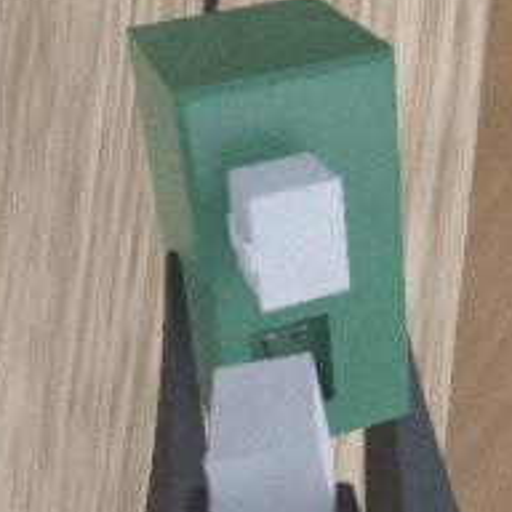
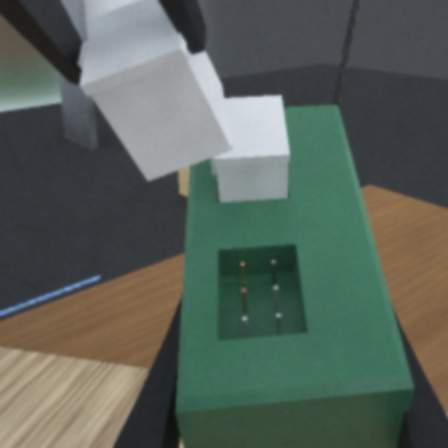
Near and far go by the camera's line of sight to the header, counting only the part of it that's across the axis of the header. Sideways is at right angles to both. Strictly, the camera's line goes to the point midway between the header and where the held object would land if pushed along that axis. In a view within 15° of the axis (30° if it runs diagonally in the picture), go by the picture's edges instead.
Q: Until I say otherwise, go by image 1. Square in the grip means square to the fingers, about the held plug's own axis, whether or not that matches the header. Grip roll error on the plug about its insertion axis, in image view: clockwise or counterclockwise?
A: counterclockwise

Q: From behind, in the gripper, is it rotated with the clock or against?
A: against

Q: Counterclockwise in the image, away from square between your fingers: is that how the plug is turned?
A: Yes

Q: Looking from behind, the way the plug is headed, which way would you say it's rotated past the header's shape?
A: Counterclockwise.

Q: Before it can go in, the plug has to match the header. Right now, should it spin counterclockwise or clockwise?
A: clockwise

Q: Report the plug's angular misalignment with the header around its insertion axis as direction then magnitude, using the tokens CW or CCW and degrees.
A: CCW 5

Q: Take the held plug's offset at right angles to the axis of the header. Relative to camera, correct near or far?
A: Far

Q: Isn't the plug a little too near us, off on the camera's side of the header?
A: Yes

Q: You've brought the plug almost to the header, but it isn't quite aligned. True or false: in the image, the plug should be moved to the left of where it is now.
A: False

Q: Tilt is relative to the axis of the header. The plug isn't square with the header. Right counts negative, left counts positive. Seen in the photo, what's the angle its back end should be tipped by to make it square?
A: -17°

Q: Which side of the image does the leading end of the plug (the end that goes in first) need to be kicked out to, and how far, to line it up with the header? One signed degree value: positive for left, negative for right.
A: 17°
